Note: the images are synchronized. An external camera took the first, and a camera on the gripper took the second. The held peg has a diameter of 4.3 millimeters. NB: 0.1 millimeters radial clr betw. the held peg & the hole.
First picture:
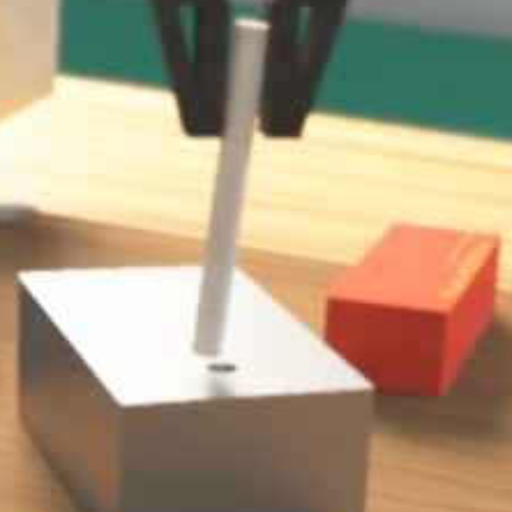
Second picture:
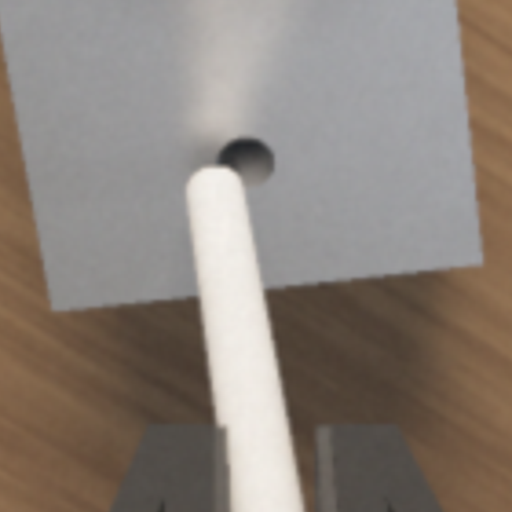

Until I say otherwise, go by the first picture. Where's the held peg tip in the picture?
(206, 353)
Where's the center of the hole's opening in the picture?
(222, 367)
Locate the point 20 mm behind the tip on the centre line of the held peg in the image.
(227, 205)
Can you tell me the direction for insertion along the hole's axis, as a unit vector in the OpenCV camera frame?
[-0.06, 0.95, 0.30]
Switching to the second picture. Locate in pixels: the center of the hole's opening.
(245, 162)
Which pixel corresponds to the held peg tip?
(214, 192)
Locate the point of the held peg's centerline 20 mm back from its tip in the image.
(243, 371)
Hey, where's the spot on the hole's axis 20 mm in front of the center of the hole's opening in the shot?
(250, 341)
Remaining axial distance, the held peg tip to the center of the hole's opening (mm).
2.3 mm
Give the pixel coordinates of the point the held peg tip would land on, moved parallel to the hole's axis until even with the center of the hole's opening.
(214, 174)
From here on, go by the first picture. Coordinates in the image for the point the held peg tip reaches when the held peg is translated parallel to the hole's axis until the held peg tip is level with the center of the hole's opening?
(205, 370)
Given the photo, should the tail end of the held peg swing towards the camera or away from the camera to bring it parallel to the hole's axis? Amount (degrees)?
2 degrees towards
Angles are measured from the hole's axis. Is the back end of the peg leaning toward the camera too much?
No
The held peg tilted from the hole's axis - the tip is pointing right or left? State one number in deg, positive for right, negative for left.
-5
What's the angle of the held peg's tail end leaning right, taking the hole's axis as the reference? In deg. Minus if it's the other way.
5
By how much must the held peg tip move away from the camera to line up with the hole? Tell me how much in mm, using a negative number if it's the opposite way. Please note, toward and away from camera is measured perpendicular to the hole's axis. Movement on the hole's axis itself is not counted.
1.5
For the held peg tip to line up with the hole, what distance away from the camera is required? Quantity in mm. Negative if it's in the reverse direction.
1.5
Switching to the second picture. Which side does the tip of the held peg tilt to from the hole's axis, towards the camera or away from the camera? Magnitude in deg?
1 degree away
